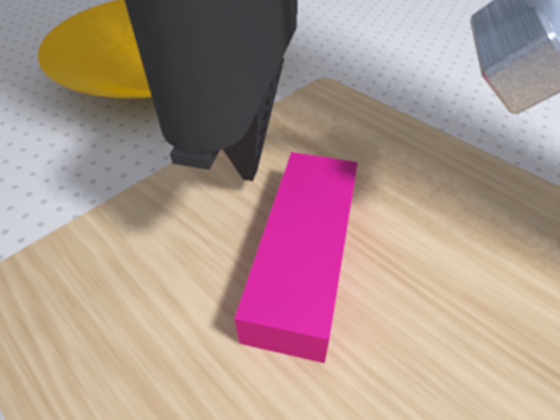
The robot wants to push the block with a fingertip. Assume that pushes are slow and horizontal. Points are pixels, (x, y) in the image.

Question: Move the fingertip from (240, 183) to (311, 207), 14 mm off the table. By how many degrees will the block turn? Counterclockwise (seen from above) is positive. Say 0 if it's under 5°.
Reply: -19
